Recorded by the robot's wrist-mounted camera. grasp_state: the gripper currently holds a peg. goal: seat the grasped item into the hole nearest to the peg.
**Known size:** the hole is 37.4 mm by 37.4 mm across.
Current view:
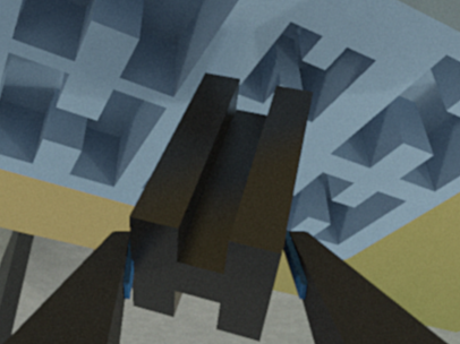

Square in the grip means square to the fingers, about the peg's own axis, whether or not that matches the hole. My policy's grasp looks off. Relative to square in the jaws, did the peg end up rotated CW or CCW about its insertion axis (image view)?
CW
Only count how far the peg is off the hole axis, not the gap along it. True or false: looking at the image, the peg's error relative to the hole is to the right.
False
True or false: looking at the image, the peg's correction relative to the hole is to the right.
True
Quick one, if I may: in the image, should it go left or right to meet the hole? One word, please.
right
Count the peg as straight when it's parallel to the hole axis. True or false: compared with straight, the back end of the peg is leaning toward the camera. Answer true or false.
true
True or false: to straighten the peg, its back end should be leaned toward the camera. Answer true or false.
false
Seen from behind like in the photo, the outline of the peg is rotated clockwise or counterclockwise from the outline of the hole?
counterclockwise
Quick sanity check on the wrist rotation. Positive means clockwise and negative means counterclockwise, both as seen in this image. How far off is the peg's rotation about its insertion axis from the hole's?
-26°
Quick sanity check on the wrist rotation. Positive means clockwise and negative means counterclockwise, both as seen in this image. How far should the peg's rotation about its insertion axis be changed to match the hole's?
26°
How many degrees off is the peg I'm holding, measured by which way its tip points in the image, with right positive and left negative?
12°
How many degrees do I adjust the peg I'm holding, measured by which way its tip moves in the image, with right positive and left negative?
-12°
